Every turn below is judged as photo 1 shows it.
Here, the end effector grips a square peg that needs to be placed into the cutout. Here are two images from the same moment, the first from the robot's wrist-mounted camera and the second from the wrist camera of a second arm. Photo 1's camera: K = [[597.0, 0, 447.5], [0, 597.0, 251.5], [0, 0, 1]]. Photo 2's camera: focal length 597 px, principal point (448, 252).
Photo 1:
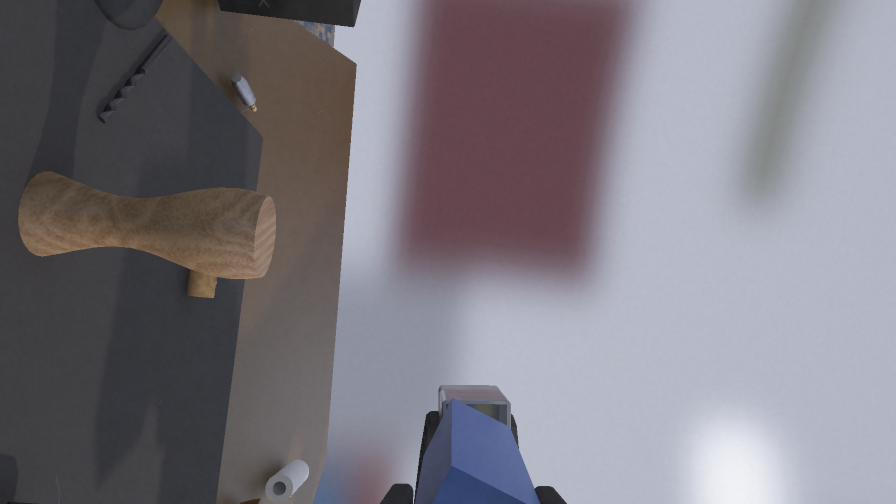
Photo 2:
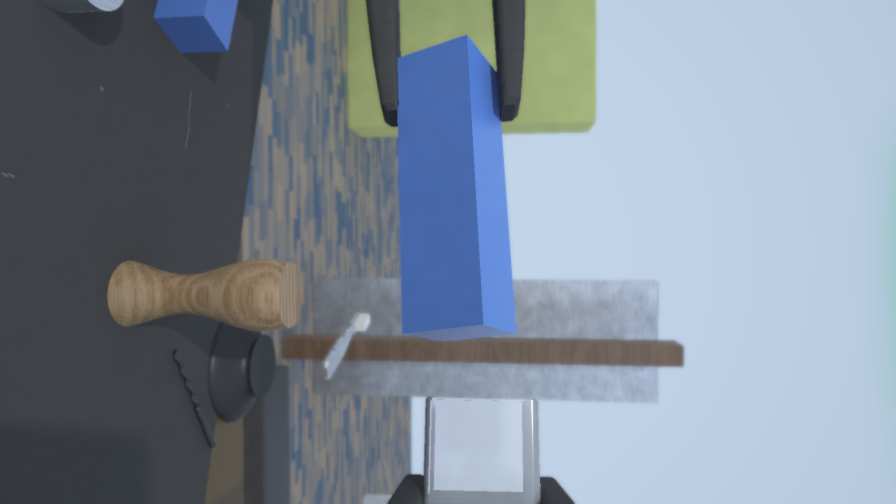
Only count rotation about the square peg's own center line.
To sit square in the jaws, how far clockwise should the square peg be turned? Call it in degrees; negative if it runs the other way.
-25.7
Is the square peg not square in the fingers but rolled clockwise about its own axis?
yes
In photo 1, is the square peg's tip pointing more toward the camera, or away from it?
away
